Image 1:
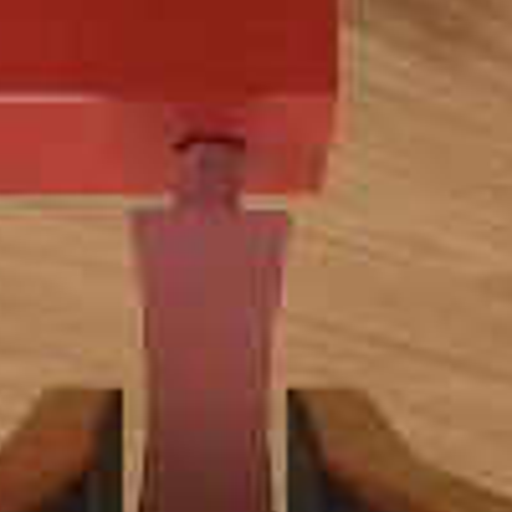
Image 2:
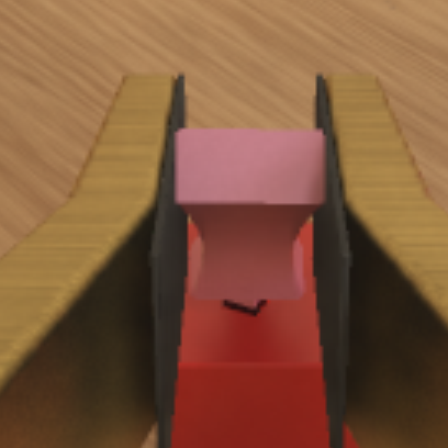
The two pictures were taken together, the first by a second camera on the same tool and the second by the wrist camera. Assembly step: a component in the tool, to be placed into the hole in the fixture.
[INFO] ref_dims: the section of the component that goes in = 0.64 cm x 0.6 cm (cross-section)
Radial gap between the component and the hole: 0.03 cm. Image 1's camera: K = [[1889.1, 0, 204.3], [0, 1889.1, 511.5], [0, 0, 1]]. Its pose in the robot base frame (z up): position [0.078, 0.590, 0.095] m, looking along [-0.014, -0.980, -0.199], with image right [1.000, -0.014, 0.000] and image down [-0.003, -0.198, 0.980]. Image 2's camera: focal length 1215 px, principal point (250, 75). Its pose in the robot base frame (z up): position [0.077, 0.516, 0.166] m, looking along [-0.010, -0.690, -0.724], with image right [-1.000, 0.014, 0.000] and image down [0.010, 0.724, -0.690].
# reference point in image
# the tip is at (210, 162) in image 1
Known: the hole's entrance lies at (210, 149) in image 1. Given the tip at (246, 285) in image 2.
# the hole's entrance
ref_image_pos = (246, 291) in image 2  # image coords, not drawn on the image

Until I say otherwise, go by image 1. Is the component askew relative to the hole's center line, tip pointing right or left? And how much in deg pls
1 deg right

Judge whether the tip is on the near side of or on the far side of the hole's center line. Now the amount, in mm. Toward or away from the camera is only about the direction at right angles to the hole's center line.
0.0 mm

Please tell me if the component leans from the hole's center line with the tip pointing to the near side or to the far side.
far side

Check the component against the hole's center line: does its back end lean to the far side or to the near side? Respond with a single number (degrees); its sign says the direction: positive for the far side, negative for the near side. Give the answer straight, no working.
-22

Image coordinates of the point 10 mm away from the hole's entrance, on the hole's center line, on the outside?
(210, 251)

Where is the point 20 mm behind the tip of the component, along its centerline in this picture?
(208, 329)

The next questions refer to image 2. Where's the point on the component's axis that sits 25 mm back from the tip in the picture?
(247, 240)

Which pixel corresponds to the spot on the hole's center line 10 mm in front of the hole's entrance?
(246, 247)

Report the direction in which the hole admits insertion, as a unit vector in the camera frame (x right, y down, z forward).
[0.00, 0.69, 0.72]

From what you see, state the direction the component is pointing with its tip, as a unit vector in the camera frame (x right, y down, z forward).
[-0.01, 0.37, 0.93]

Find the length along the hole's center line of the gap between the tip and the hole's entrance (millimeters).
1.3

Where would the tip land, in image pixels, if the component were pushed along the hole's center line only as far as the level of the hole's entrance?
(246, 291)

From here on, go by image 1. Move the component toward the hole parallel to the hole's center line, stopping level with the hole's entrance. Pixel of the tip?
(210, 149)
